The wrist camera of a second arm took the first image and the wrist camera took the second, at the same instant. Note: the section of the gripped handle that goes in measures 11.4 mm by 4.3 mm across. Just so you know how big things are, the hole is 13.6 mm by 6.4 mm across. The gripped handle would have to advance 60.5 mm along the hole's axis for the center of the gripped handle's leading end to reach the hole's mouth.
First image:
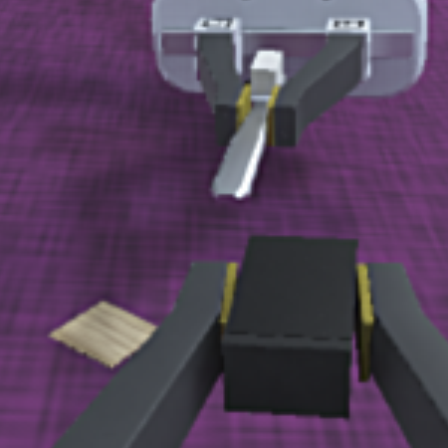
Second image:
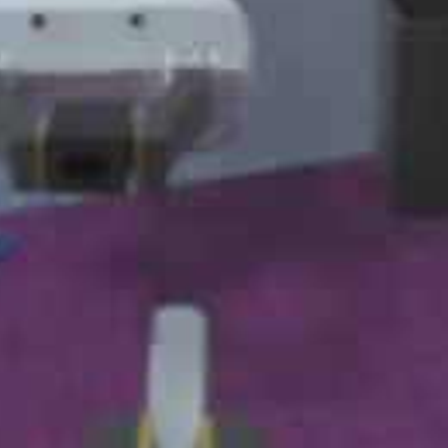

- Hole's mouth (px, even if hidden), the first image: (303, 268)
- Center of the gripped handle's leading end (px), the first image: (227, 198)
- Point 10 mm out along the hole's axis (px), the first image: (306, 245)
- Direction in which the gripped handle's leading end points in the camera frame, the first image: [-0.12, 0.54, -0.84]
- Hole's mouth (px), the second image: (84, 166)
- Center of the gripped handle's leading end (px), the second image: (180, 312)
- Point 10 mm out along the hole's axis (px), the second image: (81, 178)
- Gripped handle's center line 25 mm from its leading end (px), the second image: (178, 363)
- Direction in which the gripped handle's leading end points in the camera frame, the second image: [0.05, -0.56, 0.82]
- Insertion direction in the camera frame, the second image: [0.04, -0.56, 0.83]
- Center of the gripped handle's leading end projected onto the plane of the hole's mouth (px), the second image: (180, 219)
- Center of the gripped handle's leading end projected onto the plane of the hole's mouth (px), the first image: (187, 318)
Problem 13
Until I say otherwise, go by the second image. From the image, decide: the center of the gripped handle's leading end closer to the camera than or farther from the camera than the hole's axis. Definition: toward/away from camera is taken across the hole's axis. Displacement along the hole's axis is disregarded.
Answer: Farther
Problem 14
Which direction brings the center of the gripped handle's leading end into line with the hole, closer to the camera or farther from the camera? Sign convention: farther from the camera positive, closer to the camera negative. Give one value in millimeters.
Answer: -11.0
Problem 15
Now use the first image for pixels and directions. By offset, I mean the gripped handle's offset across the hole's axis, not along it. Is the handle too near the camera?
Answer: No
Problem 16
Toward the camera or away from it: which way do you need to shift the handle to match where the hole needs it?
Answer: Toward
